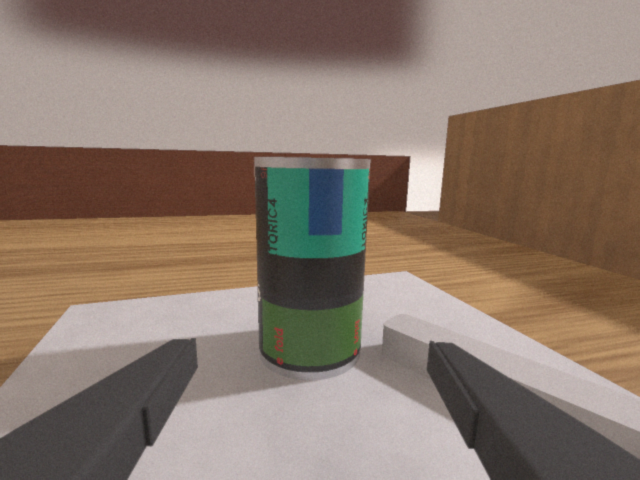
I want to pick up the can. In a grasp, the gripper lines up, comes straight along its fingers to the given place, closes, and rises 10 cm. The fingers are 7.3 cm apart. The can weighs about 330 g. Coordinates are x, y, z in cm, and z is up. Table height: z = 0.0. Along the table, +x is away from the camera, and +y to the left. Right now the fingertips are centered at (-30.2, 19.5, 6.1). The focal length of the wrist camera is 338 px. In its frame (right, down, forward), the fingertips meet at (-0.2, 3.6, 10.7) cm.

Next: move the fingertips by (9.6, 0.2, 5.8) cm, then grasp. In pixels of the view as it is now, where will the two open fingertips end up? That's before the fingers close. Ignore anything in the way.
(248, 163) and (380, 165)

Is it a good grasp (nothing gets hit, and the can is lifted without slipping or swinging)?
Yes

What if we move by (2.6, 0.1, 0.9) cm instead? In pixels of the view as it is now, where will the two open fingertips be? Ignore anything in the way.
(216, 293) and (406, 296)

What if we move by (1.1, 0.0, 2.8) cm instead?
(203, 257) and (425, 261)
